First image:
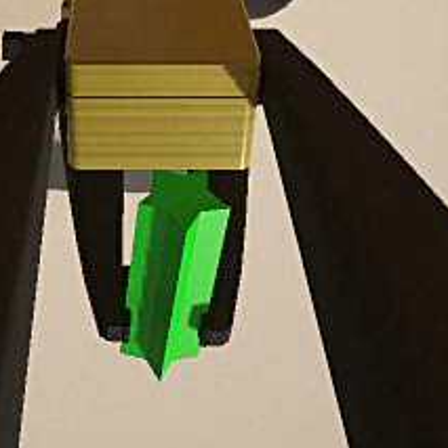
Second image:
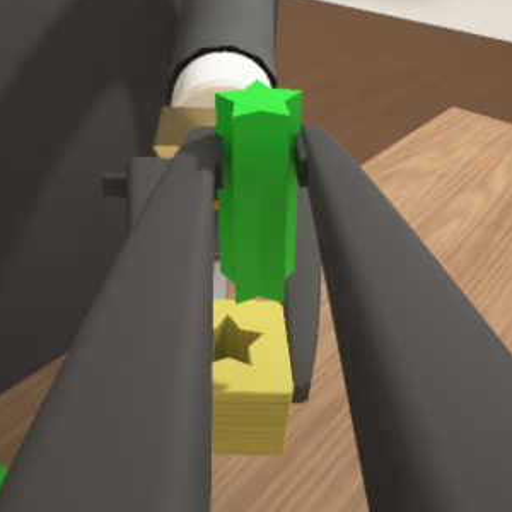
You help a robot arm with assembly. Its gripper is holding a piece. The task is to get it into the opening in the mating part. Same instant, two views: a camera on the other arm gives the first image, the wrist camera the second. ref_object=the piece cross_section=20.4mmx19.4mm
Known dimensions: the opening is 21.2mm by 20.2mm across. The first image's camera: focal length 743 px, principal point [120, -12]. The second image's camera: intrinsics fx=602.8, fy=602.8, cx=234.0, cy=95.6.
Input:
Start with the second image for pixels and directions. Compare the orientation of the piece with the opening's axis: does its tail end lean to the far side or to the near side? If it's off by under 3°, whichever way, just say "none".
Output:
near side

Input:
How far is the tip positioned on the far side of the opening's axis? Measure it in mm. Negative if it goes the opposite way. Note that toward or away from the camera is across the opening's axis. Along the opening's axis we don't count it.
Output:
-1.4

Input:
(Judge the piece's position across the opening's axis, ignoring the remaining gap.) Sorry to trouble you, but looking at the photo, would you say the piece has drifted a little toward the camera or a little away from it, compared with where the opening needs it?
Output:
toward

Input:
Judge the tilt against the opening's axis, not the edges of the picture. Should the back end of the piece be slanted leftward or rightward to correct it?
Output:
It should be slanted rightward.

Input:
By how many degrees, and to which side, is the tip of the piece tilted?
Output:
3.8° to the right

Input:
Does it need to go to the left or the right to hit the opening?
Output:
left

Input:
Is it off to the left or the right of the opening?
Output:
right

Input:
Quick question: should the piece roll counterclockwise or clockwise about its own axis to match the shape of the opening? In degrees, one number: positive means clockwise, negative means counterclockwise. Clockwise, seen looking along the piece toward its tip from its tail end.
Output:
0.0

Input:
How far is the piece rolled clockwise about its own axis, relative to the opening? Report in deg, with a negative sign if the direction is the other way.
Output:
0.0
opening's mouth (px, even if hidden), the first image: [156, 114]
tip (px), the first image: [183, 194]
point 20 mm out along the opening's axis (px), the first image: [154, 188]
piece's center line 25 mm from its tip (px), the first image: [170, 267]
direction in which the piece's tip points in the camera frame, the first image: [0.07, -0.85, -0.52]
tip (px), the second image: [257, 280]
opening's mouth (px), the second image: [228, 341]
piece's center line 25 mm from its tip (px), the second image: [258, 205]
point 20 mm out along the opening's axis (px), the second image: [232, 285]
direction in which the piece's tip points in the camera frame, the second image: [0.01, 0.89, 0.45]
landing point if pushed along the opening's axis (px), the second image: [251, 347]
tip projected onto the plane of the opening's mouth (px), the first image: [187, 108]

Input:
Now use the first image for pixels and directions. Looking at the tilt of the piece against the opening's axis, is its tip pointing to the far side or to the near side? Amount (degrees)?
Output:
near side, 4.4°

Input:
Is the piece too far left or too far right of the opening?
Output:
right

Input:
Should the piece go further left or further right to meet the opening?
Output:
left
